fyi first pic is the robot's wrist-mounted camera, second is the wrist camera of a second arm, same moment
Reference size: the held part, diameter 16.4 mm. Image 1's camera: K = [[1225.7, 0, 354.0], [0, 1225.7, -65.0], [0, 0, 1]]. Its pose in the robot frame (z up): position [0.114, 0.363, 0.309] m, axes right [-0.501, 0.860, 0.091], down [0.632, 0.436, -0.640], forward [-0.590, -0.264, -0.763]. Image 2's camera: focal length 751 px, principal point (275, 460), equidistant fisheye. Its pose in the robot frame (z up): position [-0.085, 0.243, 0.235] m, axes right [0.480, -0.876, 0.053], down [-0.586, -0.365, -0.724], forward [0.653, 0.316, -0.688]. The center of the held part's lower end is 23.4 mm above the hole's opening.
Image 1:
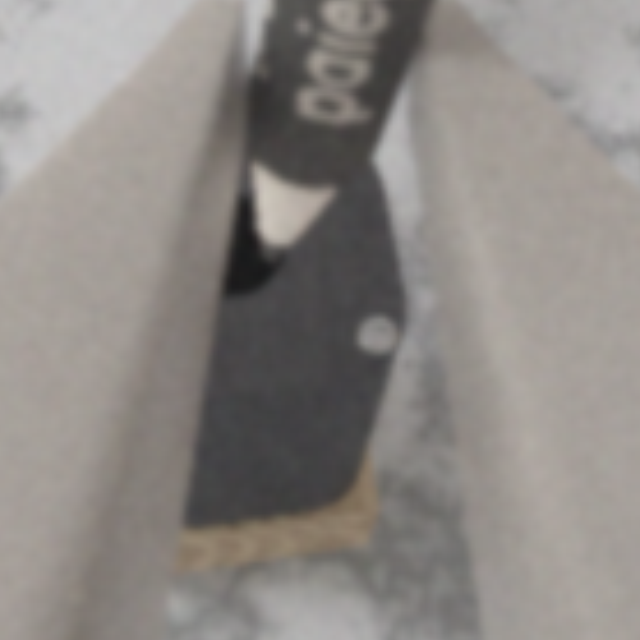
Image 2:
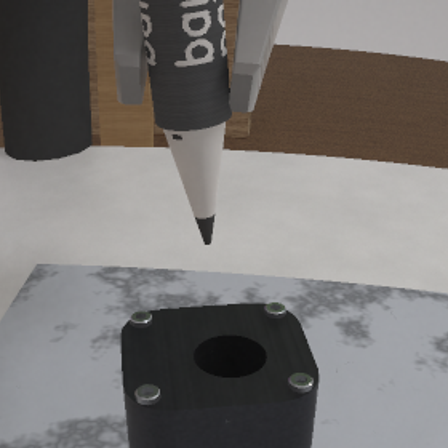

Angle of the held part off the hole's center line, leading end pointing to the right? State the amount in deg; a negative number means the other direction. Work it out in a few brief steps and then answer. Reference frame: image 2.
Leading end at (207, 243)
50 mm back along its center line: (185, 36)
If it were straight, that would be at (210, 33)
The difference has a component of 25.6 px to the left
At about 4.92 px/mm, that's 25.6 / 4.92 = 5.2 mm
Its top leans asin(5.2 / 50) = 6° that way, so its leading end points to the right
=> +6

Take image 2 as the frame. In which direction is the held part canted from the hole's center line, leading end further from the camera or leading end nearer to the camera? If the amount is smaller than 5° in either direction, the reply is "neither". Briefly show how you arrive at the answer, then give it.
Leading end at (207, 243)
50 mm back along its center line: (185, 36)
If it were straight, that would be at (210, 33)
The difference has a component of 1.7 px nearer to the camera
At about 0.92 px/mm, that's 1.7 / 0.92 = 1.8 mm
Its top leans asin(1.8 / 50) = 2° that way, so its leading end points further from the camera
=> neither

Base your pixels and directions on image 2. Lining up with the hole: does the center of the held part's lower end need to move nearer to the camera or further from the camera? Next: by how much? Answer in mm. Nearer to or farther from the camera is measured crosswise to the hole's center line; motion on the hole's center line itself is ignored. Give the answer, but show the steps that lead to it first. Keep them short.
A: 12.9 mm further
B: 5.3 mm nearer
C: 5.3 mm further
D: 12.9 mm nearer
Image 2: leading end at (207, 243), hole at (230, 355)
Image 1: leading end at (271, 256), hole at (230, 244)
Let g be the gap along the axis, d the offset away from image 2's camera, and s the offset to the right in image 2
s ≈ -5.6 mm
In image 2 it looks 26.5 mm out along the axis: 0.81 g + 0.58 d + 0.01 s = 26.5
In image 1 it looks -1.5 mm out along the axis: 0.43 g - 0.9 d + 0.01 s = -1.5
Solving: g = 23.6 mm, d = 12.9 mm
=> D
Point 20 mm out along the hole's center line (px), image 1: (232, 181)
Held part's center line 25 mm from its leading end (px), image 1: (301, 158)
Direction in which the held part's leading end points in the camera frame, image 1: [-0.19, 0.66, 0.73]
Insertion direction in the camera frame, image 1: [-0.09, 0.64, 0.76]
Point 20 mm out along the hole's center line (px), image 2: (231, 283)
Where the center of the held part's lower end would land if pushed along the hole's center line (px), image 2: (207, 325)
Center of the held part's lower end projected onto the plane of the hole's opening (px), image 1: (265, 325)
